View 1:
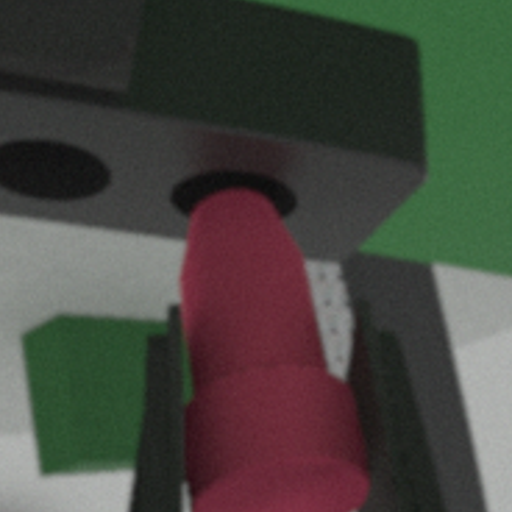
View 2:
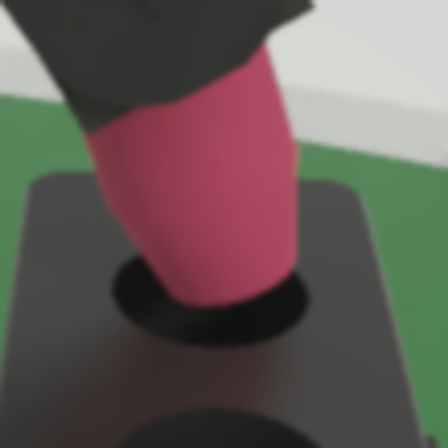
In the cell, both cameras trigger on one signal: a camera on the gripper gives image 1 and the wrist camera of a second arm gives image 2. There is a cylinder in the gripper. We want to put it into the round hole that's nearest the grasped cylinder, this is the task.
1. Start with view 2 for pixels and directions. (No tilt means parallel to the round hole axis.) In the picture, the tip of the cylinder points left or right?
right
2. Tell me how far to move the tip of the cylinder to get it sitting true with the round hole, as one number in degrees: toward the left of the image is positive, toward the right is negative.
19°
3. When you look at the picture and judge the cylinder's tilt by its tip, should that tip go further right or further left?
The tip should go further left.
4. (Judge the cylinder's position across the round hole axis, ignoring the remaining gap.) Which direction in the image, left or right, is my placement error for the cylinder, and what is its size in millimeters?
Right, 2 mm
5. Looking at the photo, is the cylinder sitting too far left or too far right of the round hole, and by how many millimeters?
Too far right, 2 mm
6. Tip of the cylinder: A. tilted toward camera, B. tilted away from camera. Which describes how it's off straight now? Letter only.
A
